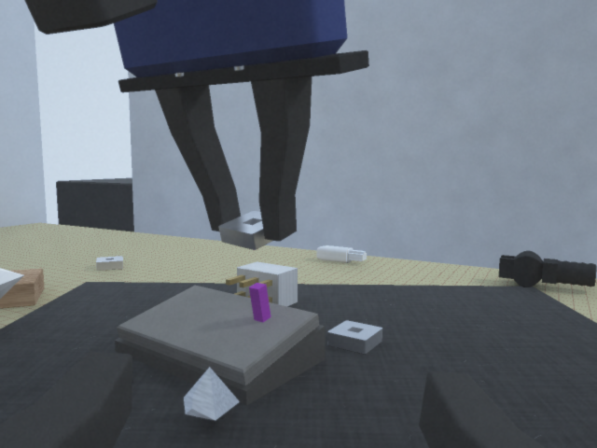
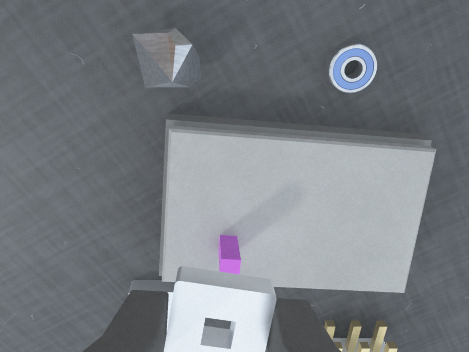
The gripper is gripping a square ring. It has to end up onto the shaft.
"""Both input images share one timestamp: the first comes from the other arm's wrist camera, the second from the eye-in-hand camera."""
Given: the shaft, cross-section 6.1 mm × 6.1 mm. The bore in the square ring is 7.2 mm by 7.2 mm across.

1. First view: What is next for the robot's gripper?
Swing the square ring's back end 3 deg farther from the camera, pivoting on its leading end. Twist it 5 deg counterclockwise, as seen from its back end. Move the square ring 2.4 mm left and 4.0 mm farther from the camera. Then slide it straight on.

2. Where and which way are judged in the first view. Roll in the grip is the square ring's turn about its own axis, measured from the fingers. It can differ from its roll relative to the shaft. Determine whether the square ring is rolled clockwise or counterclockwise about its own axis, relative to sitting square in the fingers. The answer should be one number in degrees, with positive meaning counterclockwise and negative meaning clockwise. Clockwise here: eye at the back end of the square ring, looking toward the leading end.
-5
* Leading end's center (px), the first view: (255, 237)
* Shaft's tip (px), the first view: (257, 285)
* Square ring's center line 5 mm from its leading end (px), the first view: (253, 227)
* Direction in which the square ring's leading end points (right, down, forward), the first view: [0.12, 0.93, 0.34]
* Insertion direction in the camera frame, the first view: [0.12, 0.95, 0.29]
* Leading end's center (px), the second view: (218, 314)
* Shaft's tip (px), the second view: (230, 268)
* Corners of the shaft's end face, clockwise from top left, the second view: (221, 258), (241, 259), (239, 277), (219, 276)
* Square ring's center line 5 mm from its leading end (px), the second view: (218, 326)
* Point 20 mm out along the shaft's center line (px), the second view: (234, 305)
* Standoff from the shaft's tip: 26.3 mm
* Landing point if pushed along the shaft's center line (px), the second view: (216, 264)
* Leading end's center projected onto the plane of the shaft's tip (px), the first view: (263, 288)

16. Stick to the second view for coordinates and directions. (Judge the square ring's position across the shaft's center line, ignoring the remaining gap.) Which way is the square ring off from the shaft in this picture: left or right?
left
